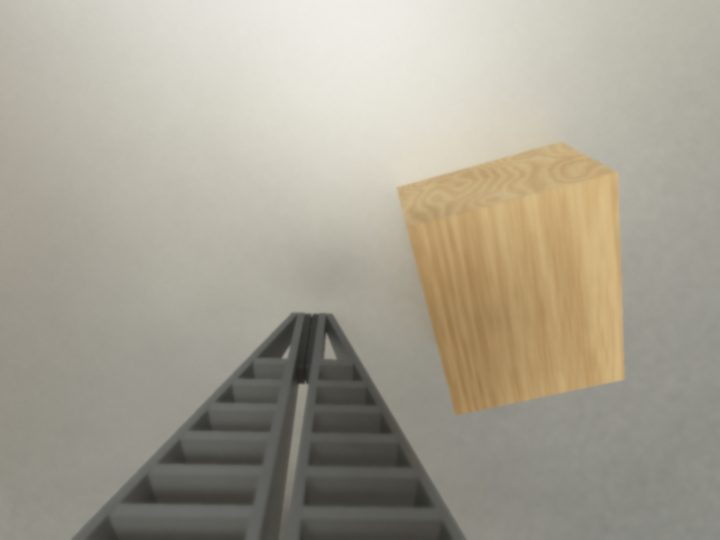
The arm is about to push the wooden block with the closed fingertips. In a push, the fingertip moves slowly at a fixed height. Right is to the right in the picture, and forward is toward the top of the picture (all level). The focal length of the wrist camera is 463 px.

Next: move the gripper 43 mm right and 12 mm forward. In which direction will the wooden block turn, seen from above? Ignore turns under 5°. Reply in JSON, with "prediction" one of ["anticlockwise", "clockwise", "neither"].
{"prediction": "neither"}
